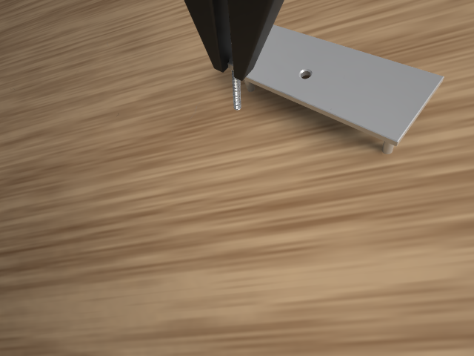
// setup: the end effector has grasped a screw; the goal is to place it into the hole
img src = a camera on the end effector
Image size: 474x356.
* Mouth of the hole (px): (305, 73)
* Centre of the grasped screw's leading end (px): (237, 107)
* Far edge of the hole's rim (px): (304, 70)
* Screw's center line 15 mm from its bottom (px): (236, 86)
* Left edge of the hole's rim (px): (300, 75)
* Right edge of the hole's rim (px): (310, 72)
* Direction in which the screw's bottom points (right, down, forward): [0.03, 0.50, 0.87]
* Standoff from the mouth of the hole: 5 mm
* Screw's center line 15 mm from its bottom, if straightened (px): (228, 88)
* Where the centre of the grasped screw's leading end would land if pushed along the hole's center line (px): (240, 113)
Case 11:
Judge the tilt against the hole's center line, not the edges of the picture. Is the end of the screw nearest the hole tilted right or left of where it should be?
left
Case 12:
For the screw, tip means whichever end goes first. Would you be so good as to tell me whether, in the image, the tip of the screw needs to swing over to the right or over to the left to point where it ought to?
It needs to swing 15° over to the right.
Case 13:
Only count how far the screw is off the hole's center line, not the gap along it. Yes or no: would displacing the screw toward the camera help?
No
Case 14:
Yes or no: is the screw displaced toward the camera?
Yes
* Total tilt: 15°
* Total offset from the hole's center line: 42 mm
